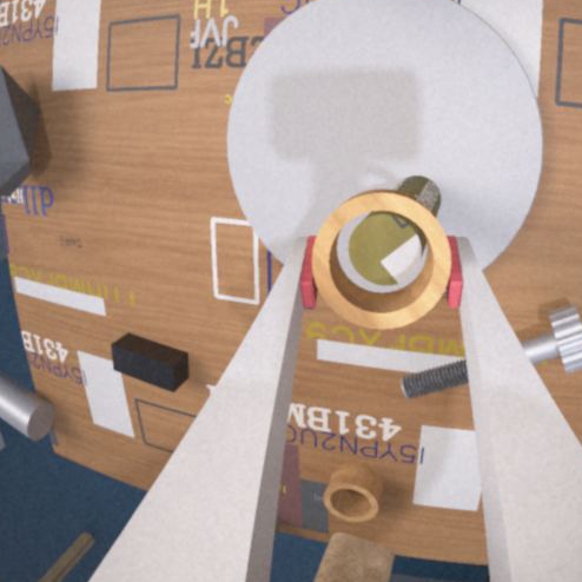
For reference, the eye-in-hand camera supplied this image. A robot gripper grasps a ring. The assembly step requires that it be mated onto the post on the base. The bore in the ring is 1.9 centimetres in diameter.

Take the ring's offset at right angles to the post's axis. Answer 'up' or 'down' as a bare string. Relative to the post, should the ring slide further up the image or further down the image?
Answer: down
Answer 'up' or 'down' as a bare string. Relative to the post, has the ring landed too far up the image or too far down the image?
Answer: up
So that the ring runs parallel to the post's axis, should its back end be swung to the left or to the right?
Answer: left
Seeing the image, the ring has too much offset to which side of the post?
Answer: The right
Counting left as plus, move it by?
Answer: 0.9 mm
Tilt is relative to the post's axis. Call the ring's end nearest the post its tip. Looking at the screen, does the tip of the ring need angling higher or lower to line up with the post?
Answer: Higher
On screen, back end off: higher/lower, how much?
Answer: Higher, 6.6°
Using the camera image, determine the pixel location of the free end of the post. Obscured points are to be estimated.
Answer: (384, 250)
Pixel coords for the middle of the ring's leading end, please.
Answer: (382, 248)
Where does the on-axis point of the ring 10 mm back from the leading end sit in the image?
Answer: (381, 257)
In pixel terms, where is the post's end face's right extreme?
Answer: (421, 252)
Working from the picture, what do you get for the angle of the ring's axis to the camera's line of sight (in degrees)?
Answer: 9.6
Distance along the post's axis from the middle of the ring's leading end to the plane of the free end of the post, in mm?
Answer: 7.6 mm
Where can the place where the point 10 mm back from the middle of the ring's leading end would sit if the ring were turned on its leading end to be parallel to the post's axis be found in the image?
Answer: (372, 263)
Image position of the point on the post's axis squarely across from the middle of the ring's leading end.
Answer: (378, 260)
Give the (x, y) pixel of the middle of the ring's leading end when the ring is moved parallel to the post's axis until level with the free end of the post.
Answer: (388, 239)
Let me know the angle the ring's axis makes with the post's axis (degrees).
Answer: 11.9
